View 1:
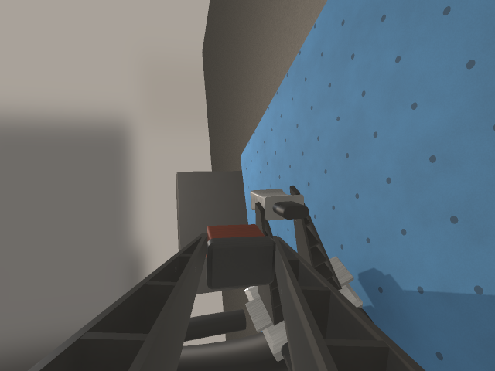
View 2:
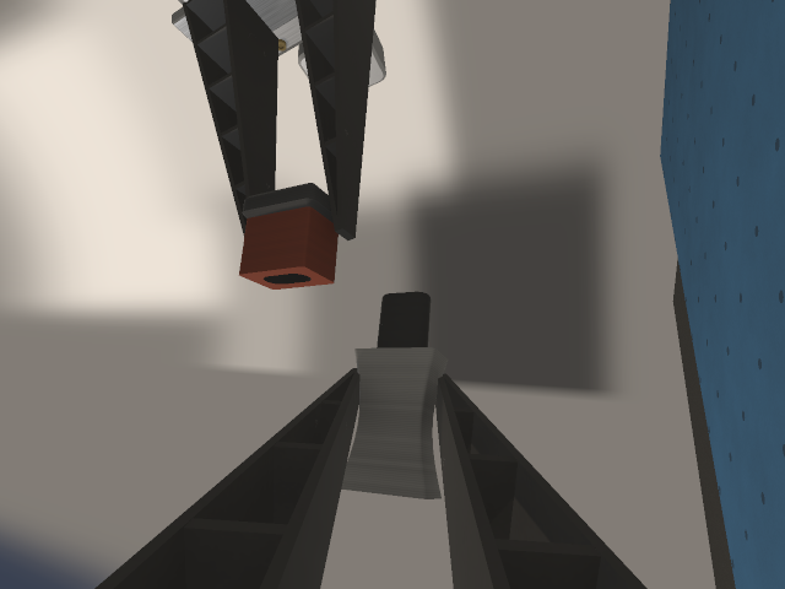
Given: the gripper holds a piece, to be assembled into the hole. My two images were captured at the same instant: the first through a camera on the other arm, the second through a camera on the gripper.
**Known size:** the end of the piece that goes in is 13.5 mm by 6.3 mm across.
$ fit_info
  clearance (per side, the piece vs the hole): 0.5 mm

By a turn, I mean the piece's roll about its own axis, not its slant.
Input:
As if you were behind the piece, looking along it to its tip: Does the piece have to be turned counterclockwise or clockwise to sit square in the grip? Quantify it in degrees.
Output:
clockwise, 21.9°

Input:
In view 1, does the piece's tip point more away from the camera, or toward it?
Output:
toward

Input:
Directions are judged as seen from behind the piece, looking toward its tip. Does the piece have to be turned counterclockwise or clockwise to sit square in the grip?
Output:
clockwise
